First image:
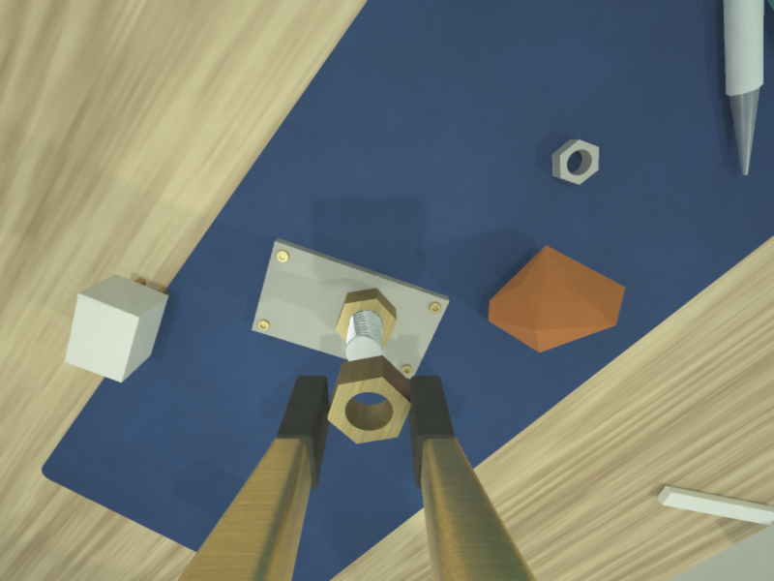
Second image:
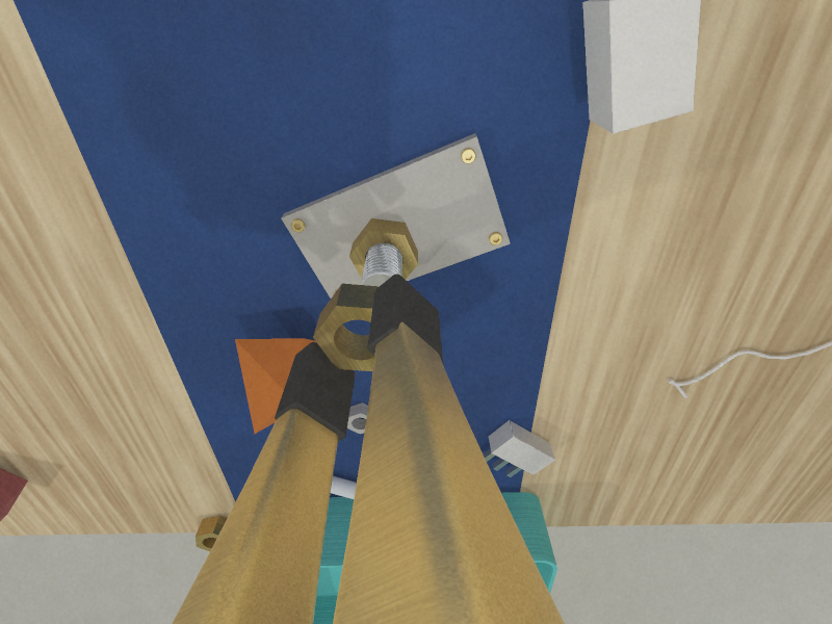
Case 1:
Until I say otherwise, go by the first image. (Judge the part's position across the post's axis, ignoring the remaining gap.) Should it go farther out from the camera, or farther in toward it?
Farther in toward the camera, 3.4 mm.
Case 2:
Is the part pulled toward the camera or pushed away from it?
pushed
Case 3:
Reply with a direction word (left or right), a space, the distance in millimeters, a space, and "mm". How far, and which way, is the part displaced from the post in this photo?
right 3.6 mm
